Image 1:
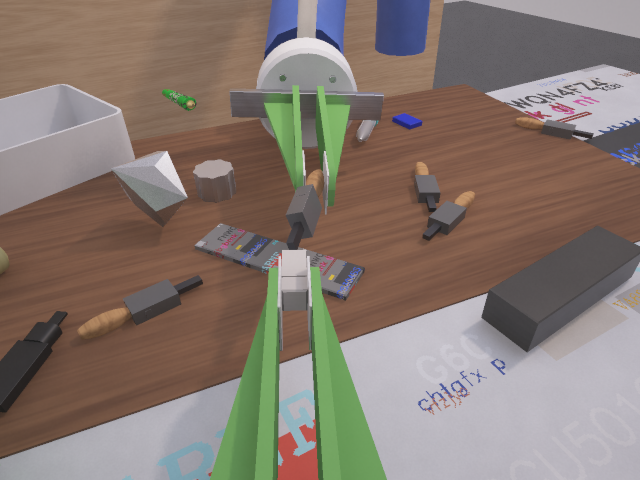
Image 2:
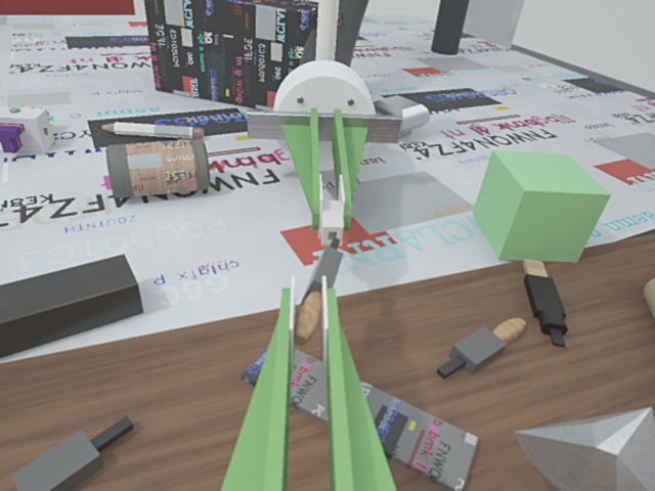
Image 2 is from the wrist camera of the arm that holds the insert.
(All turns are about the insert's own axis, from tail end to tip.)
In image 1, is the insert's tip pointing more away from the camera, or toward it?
toward

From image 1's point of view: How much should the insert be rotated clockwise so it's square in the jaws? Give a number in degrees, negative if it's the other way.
+21.7
